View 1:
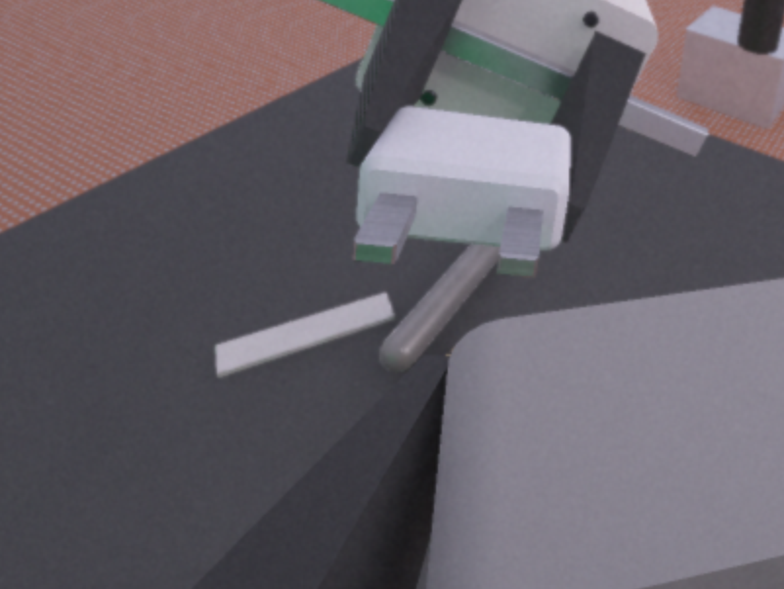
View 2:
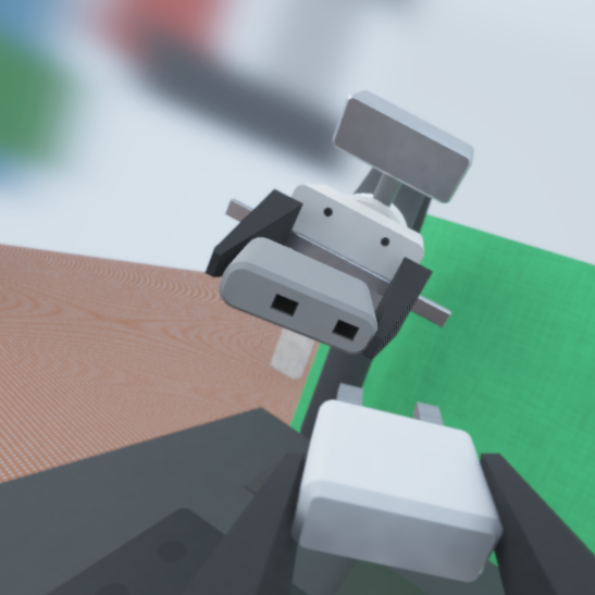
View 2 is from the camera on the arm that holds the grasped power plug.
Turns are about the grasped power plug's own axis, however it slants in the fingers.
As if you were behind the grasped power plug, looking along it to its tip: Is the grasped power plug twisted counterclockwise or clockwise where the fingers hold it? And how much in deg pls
clockwise, 16°
